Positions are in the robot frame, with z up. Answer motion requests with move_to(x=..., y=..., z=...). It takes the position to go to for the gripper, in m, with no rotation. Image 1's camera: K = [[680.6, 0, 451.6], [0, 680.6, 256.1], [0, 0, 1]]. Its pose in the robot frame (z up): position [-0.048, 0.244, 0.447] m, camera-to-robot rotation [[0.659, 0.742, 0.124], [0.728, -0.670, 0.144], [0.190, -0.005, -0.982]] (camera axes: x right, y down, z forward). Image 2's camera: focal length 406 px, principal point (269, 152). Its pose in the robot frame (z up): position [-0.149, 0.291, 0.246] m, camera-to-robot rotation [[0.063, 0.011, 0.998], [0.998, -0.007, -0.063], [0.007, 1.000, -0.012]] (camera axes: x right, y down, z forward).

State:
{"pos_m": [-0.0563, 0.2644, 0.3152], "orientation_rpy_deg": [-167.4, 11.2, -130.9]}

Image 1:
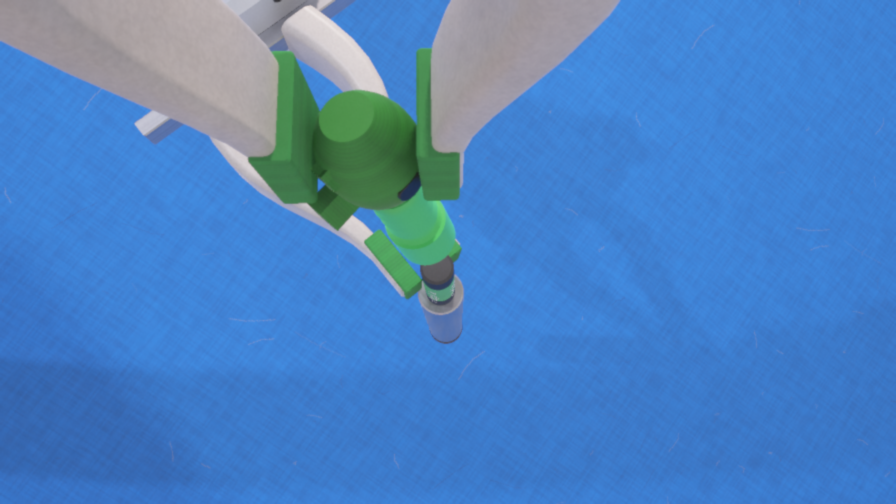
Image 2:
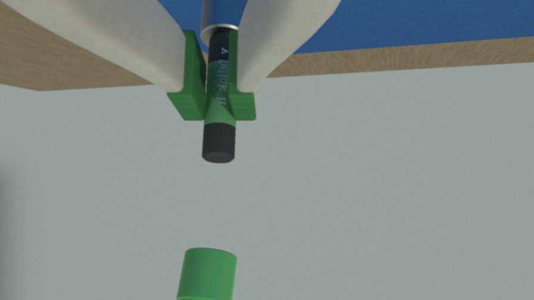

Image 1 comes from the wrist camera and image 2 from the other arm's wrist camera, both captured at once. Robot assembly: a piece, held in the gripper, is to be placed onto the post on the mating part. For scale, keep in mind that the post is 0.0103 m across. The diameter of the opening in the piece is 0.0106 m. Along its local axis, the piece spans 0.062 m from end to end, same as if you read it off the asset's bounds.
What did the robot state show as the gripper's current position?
[-0.0563, 0.2644, 0.3152]
